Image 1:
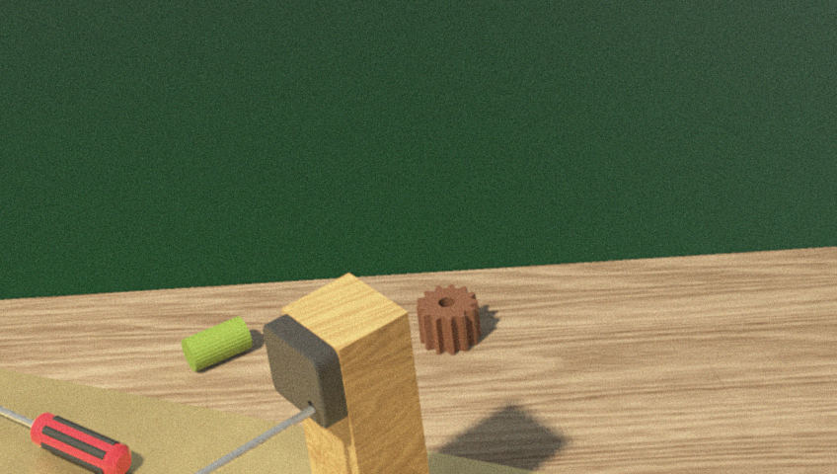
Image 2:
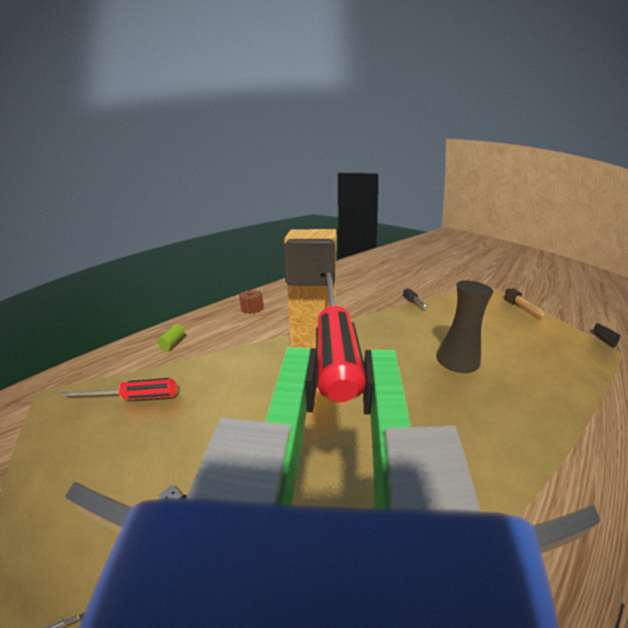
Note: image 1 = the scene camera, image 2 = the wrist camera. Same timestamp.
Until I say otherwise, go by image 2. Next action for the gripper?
Tilt the gripped screwdriver's rear end 3° left and 3° farther from the camera, pivoting on its leading end. Move the gripped screwdriver 4 mm left and 2 mm farther from the camera. Then push it straight in.
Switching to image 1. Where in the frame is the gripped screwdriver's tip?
[312, 409]
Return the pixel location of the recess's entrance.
[310, 405]
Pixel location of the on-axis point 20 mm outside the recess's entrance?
[265, 431]
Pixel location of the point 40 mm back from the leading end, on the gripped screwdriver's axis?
[222, 462]
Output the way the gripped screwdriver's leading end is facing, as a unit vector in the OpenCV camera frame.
[0.74, -0.40, 0.54]
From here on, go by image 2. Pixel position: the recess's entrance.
[322, 275]
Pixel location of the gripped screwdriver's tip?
[328, 274]
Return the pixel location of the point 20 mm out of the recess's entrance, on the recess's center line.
[321, 286]
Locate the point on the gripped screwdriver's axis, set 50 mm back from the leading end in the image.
[332, 302]
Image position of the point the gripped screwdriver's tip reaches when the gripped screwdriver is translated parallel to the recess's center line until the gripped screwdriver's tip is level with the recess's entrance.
[328, 273]
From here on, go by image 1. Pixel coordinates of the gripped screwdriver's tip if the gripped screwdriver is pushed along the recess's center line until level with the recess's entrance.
[316, 407]
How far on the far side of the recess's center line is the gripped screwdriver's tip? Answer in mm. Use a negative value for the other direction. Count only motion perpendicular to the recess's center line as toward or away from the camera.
-4
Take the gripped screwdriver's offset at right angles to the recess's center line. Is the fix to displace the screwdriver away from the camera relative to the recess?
Yes
